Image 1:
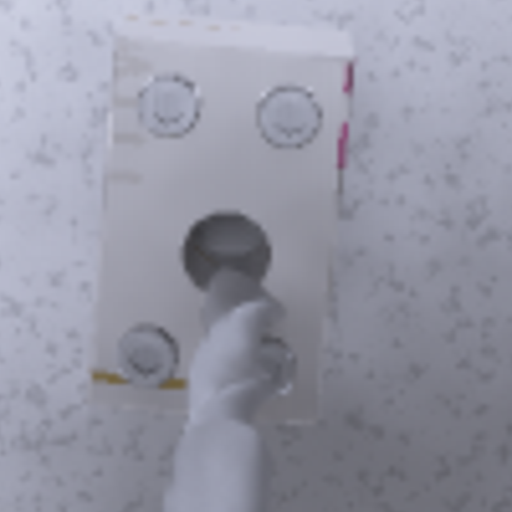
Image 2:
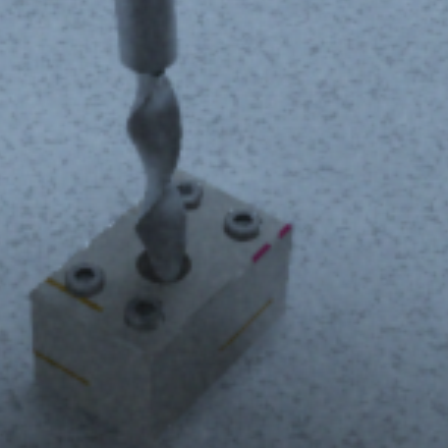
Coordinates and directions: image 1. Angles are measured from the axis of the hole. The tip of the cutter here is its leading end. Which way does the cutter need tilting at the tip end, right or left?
Left

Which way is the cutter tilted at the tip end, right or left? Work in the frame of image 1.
Right

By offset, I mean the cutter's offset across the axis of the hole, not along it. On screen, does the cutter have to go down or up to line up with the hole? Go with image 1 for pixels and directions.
Up

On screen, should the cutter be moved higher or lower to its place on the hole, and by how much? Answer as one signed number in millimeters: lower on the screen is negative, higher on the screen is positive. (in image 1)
+3 mm

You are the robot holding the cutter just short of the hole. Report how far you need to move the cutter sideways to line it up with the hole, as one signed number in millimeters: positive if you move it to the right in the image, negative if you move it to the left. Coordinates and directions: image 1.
-2 mm

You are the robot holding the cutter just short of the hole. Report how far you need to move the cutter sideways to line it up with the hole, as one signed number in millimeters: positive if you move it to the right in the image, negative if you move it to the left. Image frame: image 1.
-2 mm

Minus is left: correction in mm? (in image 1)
-2 mm

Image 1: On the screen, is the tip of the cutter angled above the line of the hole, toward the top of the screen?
Yes
